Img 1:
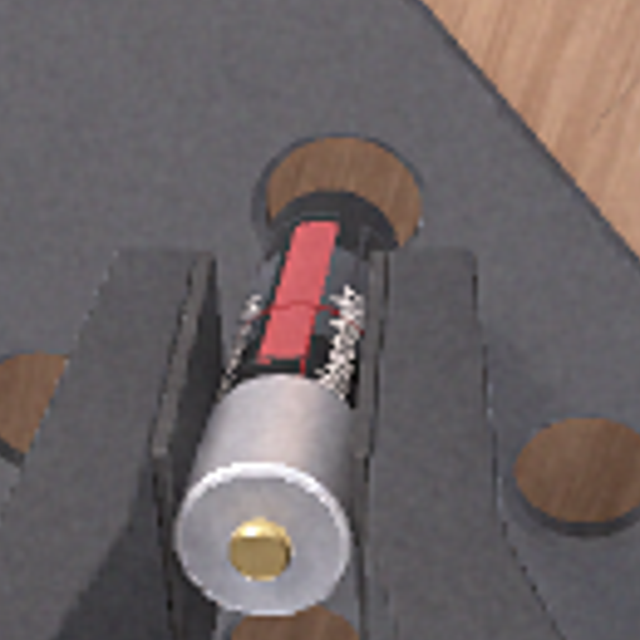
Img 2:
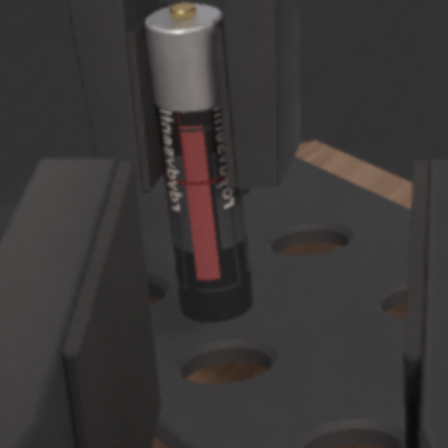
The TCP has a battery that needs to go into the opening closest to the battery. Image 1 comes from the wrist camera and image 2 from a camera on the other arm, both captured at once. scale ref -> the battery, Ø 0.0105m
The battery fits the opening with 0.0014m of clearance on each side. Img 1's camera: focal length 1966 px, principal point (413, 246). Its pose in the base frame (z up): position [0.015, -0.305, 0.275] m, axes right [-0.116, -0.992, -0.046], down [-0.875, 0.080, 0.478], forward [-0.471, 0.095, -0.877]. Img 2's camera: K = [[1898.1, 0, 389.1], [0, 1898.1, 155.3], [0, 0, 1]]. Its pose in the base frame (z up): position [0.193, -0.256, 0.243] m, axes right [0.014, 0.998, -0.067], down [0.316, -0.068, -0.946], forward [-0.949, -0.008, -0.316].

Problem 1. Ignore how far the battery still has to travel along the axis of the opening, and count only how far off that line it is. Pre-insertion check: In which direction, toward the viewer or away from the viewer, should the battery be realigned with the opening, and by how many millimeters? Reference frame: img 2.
Away from the viewer, 1.7 mm
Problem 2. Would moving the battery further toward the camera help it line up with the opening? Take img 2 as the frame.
No
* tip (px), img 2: (217, 306)
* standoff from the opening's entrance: 9.3 mm
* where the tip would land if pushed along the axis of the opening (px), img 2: (223, 366)
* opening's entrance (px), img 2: (226, 360)
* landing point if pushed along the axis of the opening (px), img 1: (342, 195)
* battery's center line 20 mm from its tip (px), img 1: (305, 361)
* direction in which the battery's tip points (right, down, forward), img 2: [0.07, 0.91, 0.41]
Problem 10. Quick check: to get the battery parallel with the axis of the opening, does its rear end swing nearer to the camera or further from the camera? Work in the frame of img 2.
further
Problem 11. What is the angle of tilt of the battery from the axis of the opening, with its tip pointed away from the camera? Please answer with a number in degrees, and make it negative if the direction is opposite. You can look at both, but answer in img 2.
5.5
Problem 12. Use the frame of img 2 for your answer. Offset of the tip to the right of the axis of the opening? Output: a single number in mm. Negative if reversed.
-0.4
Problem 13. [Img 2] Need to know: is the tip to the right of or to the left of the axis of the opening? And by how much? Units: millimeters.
0.4 mm left
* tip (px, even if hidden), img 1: (333, 248)
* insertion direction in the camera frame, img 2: [0.07, 0.95, 0.32]
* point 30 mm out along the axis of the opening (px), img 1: (309, 412)
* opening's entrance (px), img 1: (342, 214)
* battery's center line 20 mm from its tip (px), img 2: (202, 179)
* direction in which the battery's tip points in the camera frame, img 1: [0.06, -0.39, 0.92]
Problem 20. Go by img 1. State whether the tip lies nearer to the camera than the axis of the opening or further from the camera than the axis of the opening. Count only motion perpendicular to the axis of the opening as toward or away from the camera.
nearer
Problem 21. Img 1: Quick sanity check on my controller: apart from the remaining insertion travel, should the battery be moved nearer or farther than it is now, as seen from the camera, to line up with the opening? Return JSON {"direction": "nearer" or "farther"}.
{"direction": "farther"}
